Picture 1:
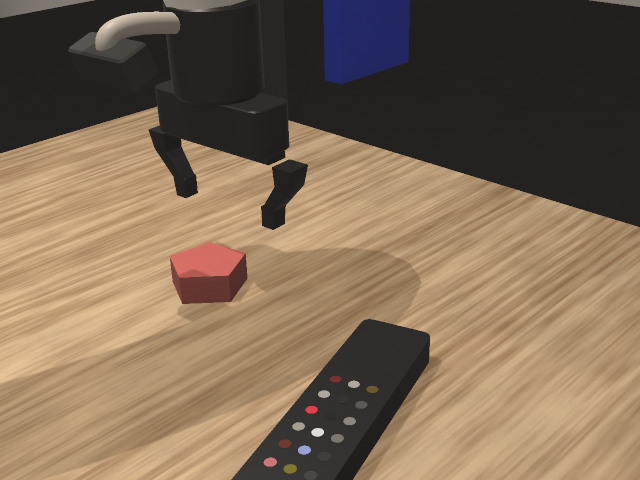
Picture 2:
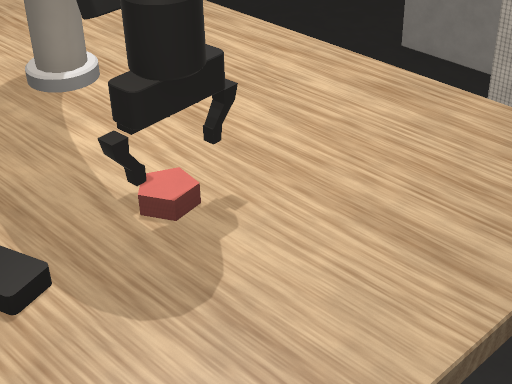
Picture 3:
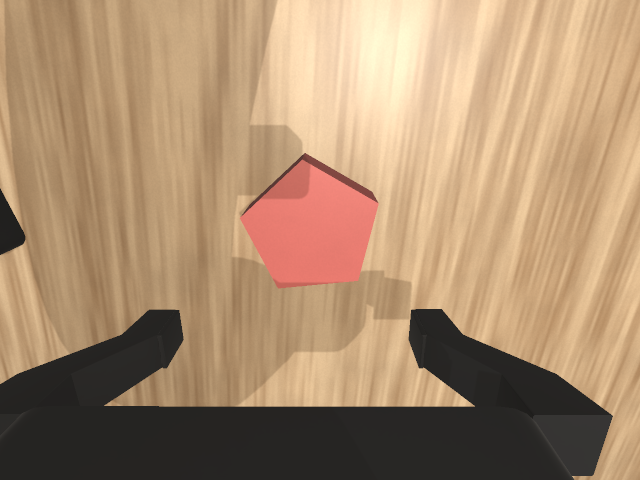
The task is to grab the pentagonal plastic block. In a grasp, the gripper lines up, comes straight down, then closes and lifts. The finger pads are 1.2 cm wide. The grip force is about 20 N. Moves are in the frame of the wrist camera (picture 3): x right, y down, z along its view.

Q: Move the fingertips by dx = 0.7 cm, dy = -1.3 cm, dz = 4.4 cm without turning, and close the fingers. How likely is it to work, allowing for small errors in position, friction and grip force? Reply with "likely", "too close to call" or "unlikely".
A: likely
